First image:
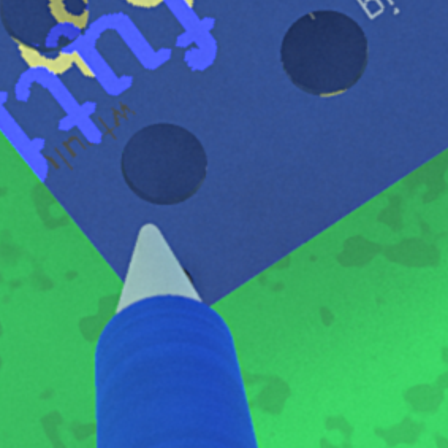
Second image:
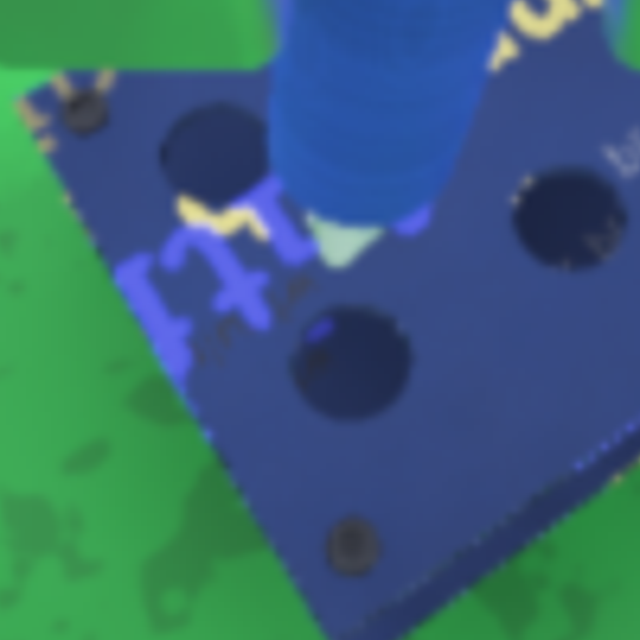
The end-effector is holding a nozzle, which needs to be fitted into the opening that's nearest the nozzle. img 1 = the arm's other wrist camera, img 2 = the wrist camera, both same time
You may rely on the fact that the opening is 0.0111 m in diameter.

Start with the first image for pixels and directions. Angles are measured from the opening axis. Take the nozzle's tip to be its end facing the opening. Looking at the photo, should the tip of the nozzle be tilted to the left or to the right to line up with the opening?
To the right.
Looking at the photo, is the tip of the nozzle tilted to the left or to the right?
To the left.
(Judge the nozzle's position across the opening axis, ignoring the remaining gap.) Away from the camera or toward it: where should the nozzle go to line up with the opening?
Away from it
